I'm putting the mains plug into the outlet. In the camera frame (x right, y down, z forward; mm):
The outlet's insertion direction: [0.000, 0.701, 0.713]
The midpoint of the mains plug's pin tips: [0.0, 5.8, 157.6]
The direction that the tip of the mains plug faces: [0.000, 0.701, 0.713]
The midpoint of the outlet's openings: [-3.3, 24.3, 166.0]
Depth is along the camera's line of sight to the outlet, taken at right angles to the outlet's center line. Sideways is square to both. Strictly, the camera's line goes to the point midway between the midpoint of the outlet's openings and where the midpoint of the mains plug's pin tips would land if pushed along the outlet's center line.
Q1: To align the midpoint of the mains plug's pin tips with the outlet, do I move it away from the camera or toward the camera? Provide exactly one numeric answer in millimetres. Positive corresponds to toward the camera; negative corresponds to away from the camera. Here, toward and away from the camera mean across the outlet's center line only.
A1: 7.2

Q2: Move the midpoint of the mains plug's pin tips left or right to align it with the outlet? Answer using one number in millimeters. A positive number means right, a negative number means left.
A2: -3.4

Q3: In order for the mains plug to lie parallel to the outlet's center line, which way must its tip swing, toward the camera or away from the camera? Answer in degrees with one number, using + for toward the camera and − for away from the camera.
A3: 0
